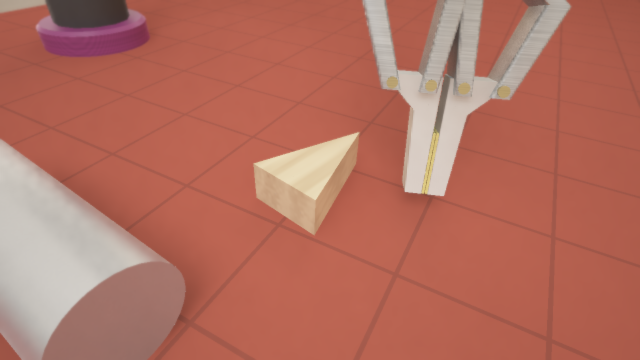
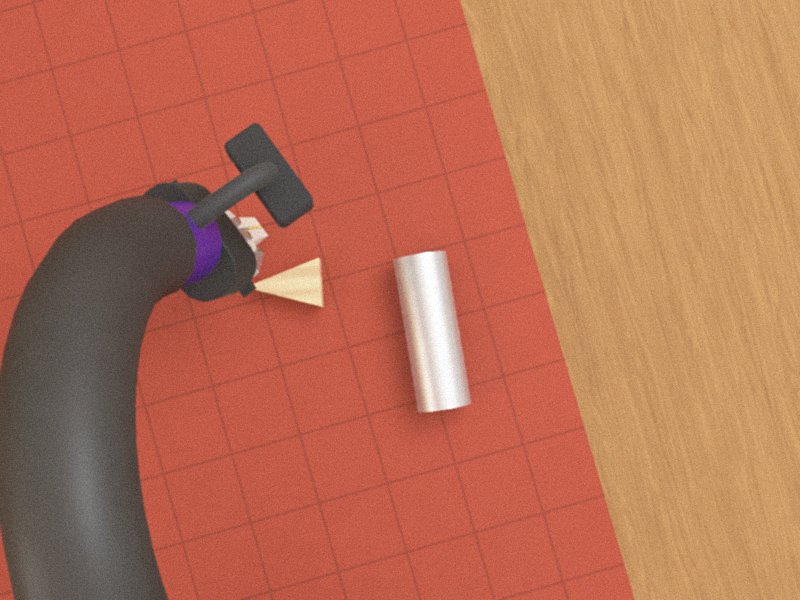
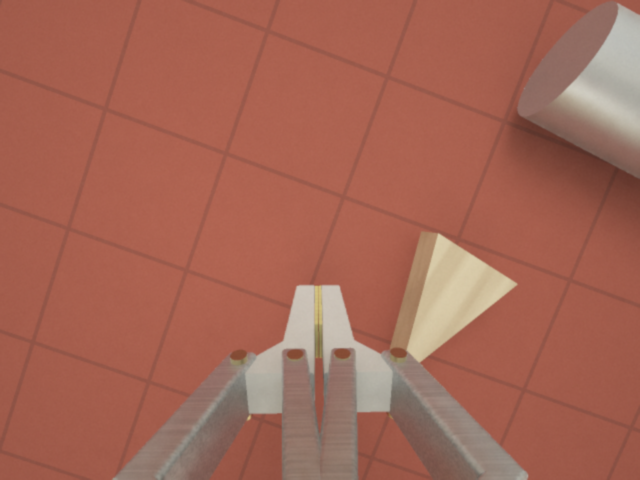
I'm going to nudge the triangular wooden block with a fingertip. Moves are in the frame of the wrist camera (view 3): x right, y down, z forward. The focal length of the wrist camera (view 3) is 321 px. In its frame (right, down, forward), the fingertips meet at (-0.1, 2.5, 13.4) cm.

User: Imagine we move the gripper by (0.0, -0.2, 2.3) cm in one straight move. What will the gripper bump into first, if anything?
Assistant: The table

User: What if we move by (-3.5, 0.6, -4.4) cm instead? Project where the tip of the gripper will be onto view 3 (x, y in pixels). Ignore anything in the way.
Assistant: (192, 349)

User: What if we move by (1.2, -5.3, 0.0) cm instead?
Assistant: (347, 172)

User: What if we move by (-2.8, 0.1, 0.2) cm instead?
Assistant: (251, 301)
